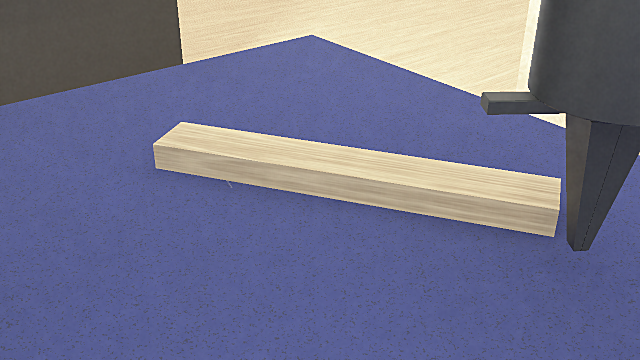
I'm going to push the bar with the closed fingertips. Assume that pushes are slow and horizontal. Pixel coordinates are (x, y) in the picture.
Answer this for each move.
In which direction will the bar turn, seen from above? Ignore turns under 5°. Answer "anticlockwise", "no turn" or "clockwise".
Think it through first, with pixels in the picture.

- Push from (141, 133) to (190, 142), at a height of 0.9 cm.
Center of mass: (347, 173)
The line of the push goes through the center of mass.
That leaves almost no lever to turn it.
Answer: no turn
